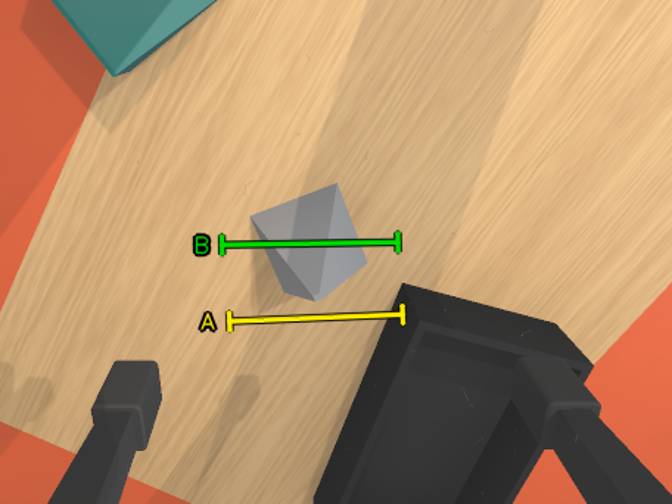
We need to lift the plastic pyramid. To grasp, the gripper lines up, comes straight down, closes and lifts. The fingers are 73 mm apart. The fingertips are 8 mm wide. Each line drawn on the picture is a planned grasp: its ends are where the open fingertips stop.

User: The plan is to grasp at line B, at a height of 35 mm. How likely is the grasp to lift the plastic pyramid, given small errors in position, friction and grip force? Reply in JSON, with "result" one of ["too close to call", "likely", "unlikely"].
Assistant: {"result": "unlikely"}
